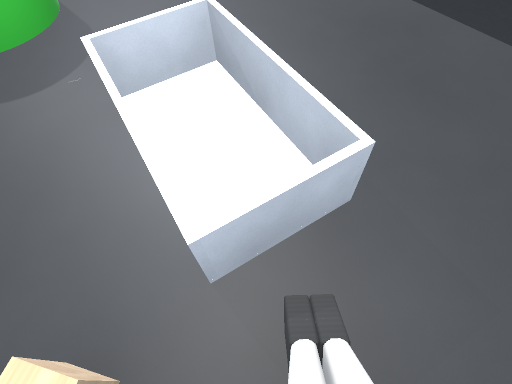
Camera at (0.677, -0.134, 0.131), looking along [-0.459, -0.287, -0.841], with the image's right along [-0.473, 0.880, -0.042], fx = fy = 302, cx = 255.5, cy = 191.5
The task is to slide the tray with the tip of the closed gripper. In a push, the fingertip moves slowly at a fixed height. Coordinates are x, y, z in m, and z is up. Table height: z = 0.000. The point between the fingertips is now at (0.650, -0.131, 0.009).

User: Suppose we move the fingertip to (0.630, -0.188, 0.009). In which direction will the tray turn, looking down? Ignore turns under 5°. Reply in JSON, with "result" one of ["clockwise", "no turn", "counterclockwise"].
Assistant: {"result": "clockwise"}

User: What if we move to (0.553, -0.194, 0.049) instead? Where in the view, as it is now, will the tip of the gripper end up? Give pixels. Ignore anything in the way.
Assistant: (274, 40)
